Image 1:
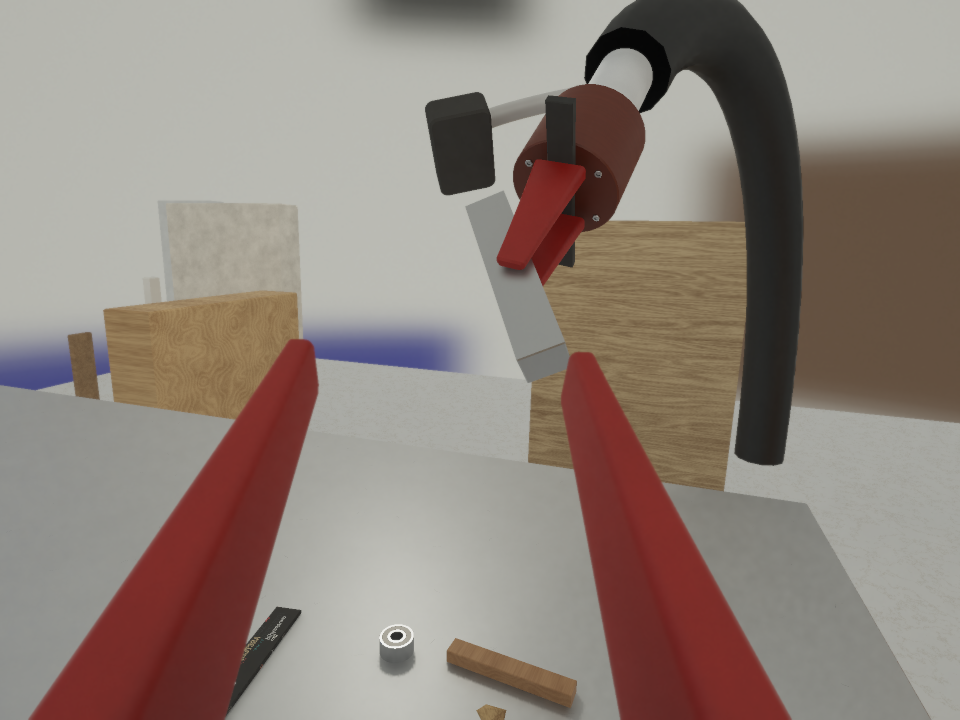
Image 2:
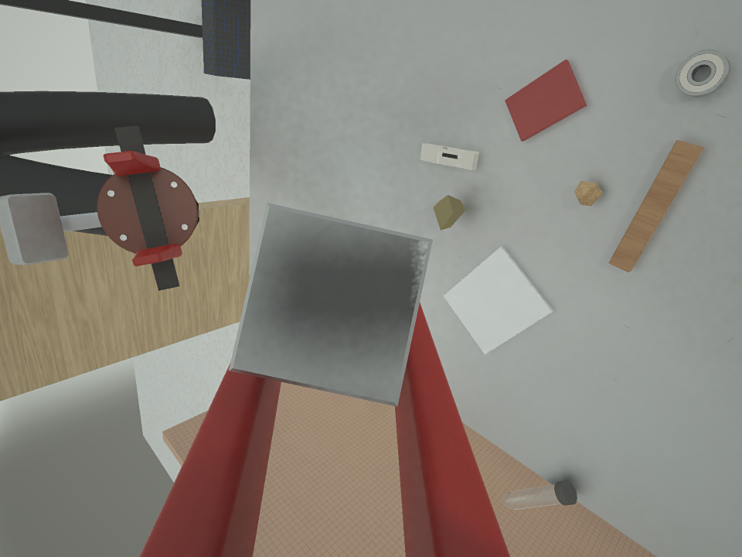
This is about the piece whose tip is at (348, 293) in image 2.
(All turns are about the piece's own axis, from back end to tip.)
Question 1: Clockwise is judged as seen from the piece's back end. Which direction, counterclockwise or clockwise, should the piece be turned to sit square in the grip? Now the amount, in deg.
counterclockwise, 10 degrees

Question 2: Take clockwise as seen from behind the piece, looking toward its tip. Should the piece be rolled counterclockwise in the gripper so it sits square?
yes

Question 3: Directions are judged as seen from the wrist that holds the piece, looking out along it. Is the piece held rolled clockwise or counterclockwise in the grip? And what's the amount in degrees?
clockwise, 10 degrees
